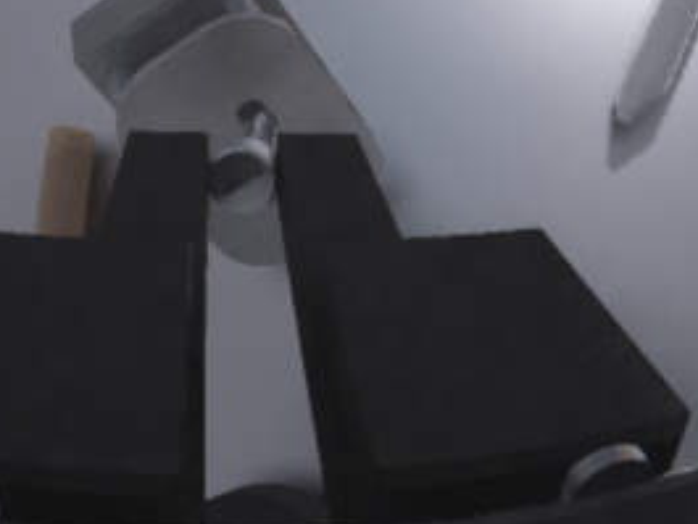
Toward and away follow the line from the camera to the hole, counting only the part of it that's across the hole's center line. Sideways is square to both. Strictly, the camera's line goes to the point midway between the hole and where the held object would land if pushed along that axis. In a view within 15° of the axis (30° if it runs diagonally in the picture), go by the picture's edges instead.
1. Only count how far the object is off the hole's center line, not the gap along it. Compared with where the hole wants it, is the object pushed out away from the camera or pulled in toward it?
Pulled in
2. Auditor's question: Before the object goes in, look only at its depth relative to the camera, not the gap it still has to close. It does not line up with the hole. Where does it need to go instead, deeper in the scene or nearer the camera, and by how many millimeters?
Deeper in the scene, 1.8 mm
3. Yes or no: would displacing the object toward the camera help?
No
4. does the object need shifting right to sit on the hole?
no
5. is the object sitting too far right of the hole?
yes
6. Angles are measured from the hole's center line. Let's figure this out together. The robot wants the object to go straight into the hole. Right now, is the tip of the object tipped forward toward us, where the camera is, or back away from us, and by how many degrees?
Back away from us, 24 degrees.
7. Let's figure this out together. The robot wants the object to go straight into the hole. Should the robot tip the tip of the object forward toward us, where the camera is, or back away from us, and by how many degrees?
Forward toward us, 24 degrees.
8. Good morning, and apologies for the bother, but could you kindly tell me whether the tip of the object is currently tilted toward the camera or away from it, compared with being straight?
Away
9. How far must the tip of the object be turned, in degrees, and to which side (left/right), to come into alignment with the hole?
14 degrees, left
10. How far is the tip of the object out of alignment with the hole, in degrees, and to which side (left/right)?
14 degrees, right
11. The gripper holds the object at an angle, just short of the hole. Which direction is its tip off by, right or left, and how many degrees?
Right, 14 degrees
